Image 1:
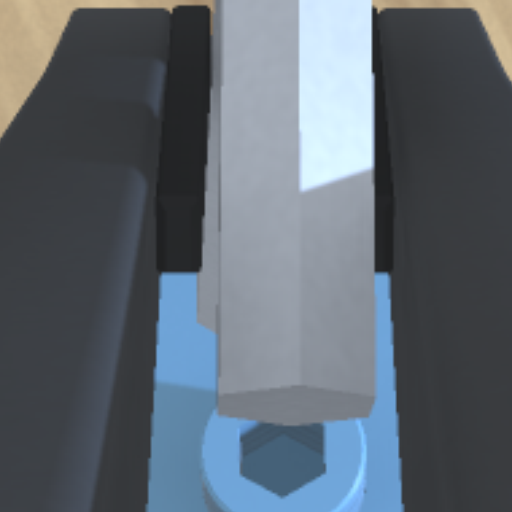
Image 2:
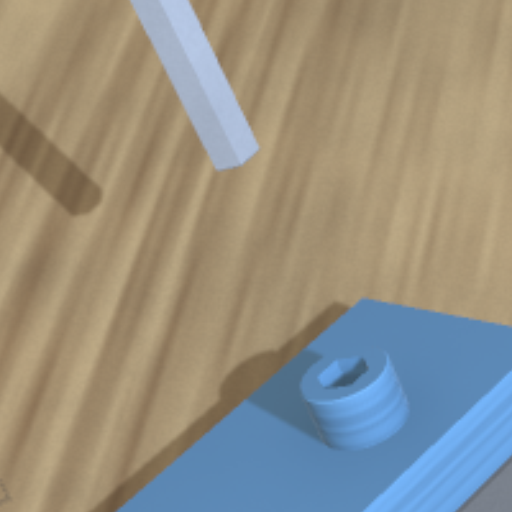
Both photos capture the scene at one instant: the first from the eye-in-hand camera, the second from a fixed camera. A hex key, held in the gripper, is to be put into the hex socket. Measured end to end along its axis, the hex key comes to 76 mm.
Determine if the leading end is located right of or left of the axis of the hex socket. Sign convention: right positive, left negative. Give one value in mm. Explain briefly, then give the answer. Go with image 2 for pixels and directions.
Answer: Leading end at (236, 156), hex socket at (343, 372)
Gap along the axis ≈ 40.3 mm
Pushed straight in, it lands at (333, 370)
Its miss has a component of 8.3 px left
Scale that way ≈ 6.33 px/mm
Offset = 8.3 / 6.33 = 1.3 mm
Final answer: -1.3
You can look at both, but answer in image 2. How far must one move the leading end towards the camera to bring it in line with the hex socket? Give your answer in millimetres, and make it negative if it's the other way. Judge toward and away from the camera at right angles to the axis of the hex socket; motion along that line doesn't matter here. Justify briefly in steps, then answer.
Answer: Image 2: leading end at (236, 156), hex socket at (343, 372)
Image 1: leading end at (244, 298), hex socket at (282, 449)
Let g be the gap along the axis, d the offset away from image 2's camera, and s the offset to the right in image 2
s ≈ -1.3 mm
In image 2 it looks 35.5 mm out along the axis: 0.86 g + 0.51 d = 35.5
In image 1 it looks -2.2 mm across the axis (right is positive): -0.82 d + 0.57 s = -2.2
Solving: g = 40.2 mm, d = 1.8 mm
Final answer: 1.8
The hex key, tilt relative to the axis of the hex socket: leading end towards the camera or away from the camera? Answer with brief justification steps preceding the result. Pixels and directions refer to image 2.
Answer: Leading end at (236, 156)
20 mm back along its center line: (180, 43)
If it were straight, that would be at (182, 37)
The difference has a component of 3.8 px towards the camera
At about 1.98 px/mm, that's 3.8 / 1.98 = 1.9 mm
Its tail end leans asin(1.9 / 20) = 5° that way, so its leading end points away from the camera
Final answer: away
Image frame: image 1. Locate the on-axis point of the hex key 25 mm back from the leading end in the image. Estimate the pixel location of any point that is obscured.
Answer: (257, 196)
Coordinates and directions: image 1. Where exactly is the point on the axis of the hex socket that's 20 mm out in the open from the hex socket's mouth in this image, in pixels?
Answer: (278, 380)
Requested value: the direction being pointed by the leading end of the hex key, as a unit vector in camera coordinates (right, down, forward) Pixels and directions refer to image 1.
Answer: [-0.05, 0.34, 0.94]
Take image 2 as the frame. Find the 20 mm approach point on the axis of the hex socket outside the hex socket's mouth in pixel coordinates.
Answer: (297, 269)
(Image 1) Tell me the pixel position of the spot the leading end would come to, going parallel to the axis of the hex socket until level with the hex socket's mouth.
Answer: (257, 451)
